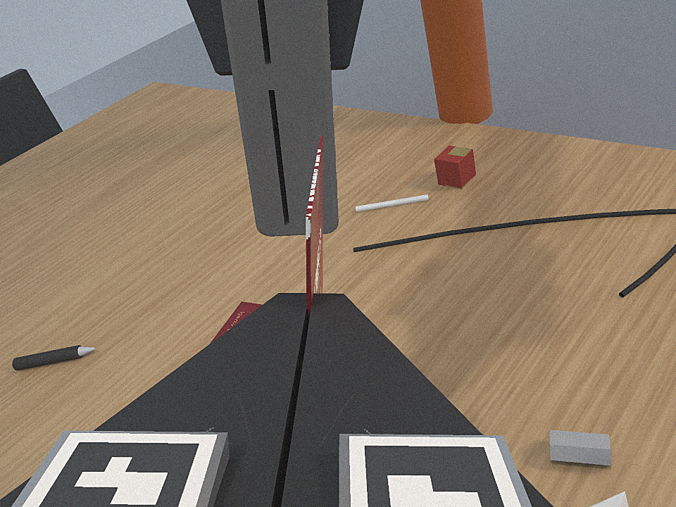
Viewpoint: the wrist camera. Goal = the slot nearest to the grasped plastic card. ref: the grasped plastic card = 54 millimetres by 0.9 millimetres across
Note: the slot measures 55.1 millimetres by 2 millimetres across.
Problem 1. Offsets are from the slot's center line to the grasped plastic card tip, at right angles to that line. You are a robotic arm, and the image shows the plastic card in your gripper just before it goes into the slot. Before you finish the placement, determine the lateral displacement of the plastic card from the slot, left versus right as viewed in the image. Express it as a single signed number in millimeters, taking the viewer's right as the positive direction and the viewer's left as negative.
+16 mm

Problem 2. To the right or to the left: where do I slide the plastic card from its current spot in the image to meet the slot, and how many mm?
To the left, 16 mm

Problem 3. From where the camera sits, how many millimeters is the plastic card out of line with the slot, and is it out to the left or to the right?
16 mm, to the right

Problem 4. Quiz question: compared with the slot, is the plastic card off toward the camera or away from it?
Away from it

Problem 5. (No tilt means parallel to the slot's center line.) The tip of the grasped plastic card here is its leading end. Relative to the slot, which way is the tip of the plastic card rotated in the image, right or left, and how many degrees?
Right, 2.7 degrees

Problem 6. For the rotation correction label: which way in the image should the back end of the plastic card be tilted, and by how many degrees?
Right, 2.7°

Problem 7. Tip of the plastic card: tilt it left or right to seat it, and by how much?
Left by 2.7°

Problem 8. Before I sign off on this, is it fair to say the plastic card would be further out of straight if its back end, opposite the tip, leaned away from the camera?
No

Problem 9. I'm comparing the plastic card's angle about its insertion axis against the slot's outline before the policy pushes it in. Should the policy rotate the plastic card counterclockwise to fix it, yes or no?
Yes.

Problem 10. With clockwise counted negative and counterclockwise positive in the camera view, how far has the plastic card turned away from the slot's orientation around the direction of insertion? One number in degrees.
-3.4°
